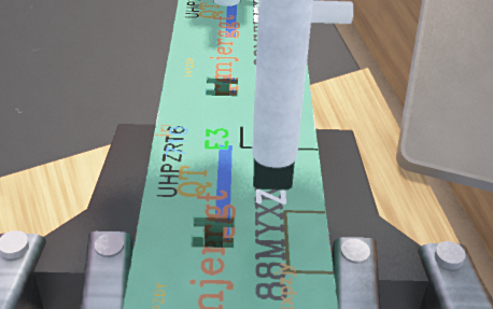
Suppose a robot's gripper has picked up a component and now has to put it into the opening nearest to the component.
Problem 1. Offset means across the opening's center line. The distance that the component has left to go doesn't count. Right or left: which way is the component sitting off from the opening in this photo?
right

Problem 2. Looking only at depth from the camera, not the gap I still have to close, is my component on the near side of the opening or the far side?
It's on the far side.

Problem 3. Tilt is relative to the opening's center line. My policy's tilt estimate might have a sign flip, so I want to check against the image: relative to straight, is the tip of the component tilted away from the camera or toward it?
The tip is tilted away from the camera.

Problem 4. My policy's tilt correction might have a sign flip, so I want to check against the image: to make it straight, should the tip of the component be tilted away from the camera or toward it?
The tip should be tilted toward the camera.

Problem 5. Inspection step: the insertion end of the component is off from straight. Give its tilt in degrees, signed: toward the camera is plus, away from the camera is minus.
-2°
